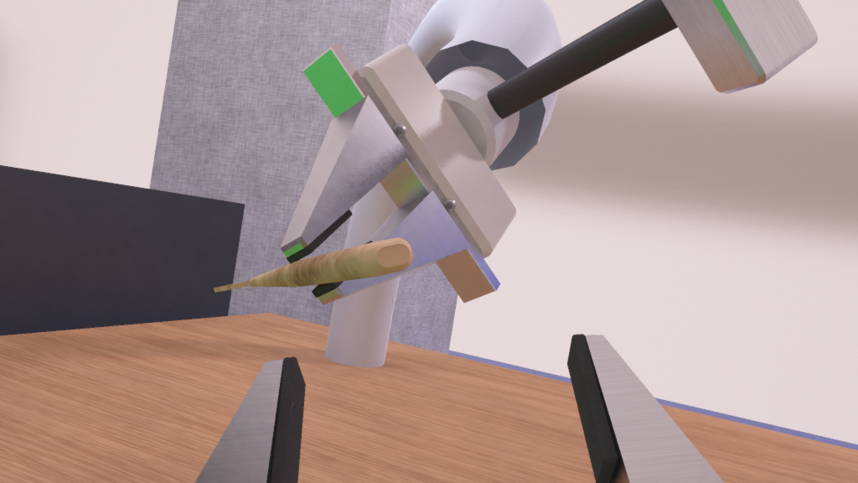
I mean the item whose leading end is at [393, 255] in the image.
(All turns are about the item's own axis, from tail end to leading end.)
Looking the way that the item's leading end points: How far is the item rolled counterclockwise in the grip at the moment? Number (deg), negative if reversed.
26
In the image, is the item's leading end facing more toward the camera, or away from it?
toward
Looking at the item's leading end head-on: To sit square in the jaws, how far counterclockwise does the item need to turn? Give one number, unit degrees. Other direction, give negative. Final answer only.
26
